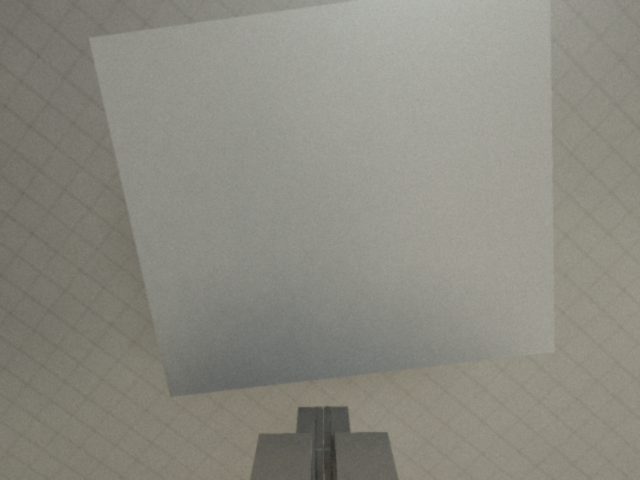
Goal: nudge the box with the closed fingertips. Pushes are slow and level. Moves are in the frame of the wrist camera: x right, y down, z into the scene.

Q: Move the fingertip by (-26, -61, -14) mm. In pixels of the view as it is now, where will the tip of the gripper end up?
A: (246, 255)

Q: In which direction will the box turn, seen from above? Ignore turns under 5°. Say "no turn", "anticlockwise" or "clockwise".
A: clockwise

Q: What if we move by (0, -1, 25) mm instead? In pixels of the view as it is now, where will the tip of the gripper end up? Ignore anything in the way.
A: (322, 394)
